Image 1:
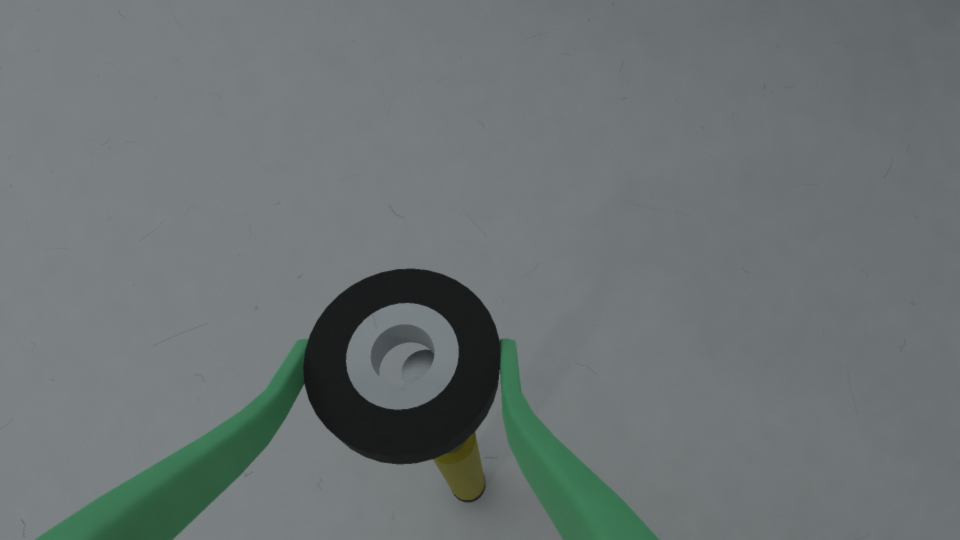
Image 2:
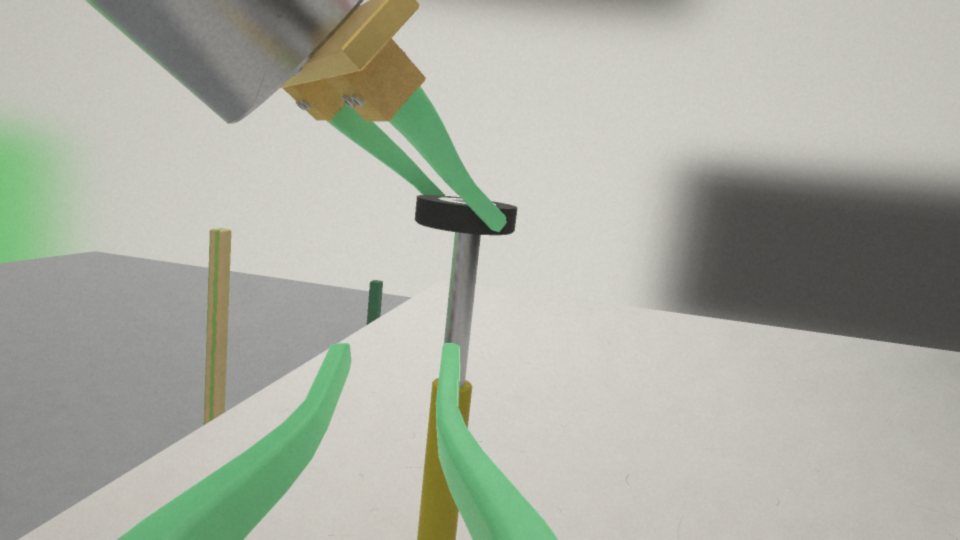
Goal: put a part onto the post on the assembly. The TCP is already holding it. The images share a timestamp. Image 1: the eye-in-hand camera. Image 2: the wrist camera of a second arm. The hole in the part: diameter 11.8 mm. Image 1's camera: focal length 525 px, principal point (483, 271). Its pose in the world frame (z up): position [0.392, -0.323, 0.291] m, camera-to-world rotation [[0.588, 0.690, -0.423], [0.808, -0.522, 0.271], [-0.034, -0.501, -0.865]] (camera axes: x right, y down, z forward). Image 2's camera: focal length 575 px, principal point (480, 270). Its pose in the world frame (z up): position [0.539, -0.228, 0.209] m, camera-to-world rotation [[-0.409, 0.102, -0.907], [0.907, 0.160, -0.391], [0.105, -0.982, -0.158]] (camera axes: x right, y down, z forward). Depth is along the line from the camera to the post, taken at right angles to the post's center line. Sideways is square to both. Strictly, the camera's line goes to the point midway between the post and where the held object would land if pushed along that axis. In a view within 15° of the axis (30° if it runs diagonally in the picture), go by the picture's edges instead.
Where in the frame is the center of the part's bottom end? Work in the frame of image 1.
(408, 370)

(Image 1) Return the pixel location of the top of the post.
(424, 371)

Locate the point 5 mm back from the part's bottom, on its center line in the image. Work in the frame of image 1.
(405, 361)

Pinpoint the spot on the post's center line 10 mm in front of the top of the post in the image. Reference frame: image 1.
(417, 353)

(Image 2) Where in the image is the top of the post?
(468, 230)

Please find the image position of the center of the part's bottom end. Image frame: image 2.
(464, 227)

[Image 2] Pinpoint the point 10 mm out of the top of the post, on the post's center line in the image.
(471, 202)

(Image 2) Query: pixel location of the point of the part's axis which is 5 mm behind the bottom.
(466, 213)

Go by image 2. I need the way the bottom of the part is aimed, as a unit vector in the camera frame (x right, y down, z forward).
[-0.11, 0.97, 0.19]

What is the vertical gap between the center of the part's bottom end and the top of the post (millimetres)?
0.8

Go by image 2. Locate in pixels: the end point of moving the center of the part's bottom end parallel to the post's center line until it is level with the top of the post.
(464, 229)

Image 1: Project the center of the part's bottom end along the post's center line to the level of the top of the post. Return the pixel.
(409, 371)

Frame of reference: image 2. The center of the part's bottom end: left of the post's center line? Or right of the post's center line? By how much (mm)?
1.4 mm left

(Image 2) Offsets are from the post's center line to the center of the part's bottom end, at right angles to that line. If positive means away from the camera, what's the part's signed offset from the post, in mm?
+2.7 mm

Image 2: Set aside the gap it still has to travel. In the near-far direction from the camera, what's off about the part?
It's too far from the camera.

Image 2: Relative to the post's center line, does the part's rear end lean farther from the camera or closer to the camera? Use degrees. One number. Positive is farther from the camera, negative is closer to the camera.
-2

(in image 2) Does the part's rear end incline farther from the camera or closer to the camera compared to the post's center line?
closer
